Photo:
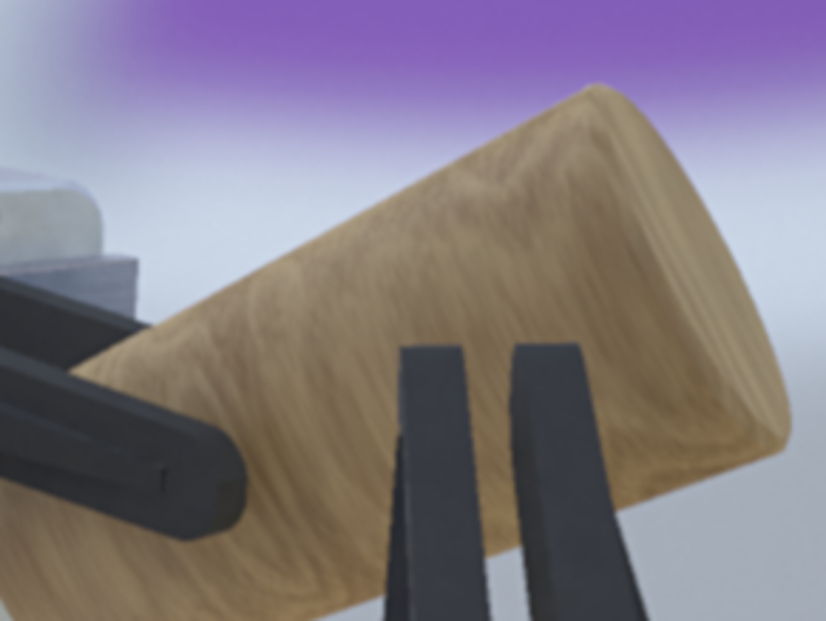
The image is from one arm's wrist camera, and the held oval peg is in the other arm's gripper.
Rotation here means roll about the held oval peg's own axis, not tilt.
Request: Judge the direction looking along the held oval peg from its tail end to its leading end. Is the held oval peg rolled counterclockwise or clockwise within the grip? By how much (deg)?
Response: Clockwise, 13 deg

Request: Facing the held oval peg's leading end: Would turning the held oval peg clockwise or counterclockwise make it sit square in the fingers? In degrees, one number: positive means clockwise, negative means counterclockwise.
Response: 13
